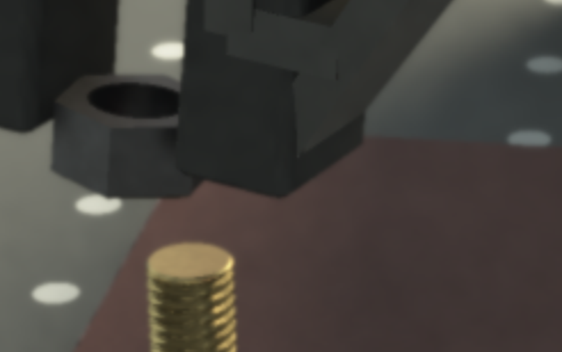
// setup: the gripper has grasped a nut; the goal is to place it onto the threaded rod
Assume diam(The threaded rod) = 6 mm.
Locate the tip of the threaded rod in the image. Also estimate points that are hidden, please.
(189, 260)

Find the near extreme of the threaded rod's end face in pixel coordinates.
(190, 278)

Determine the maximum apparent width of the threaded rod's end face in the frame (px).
87

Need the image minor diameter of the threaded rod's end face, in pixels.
36

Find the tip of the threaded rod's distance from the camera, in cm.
25.6 cm

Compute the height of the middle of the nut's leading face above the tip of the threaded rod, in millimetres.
7.1

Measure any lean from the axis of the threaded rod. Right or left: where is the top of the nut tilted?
right

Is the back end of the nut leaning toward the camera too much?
No

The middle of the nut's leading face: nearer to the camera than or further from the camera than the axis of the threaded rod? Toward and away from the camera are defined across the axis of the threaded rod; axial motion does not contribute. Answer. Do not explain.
nearer

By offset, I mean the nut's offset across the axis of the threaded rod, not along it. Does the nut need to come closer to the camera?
No.

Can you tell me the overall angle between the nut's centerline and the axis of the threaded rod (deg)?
6.2
